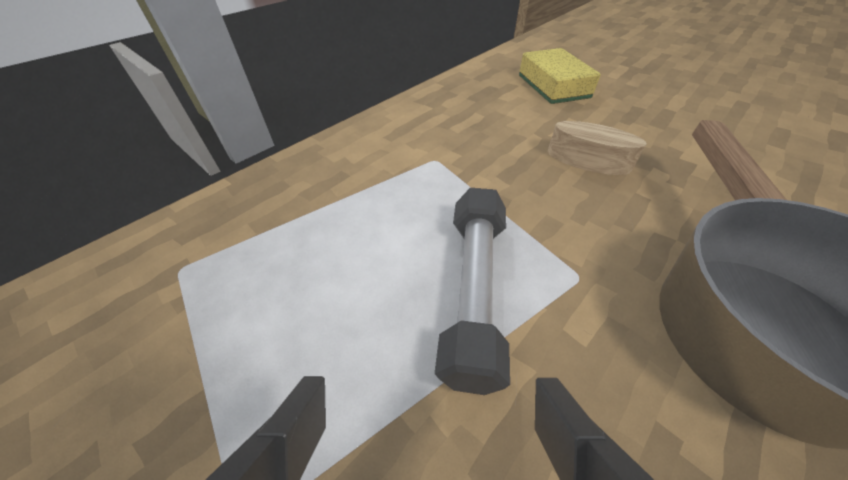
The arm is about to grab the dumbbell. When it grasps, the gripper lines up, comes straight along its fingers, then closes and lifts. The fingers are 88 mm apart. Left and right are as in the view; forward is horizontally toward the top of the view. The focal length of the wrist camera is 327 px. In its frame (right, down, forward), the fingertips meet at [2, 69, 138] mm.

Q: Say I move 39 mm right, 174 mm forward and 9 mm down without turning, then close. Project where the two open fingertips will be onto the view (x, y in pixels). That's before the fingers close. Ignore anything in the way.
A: [420, 169] and [531, 169]

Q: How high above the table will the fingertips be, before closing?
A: 71 mm

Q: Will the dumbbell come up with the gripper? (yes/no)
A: no

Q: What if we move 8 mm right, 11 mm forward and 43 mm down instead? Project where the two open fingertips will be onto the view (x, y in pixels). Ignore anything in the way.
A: [363, 404] and [526, 405]

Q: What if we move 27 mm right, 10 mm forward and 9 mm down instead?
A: [393, 385] and [584, 386]
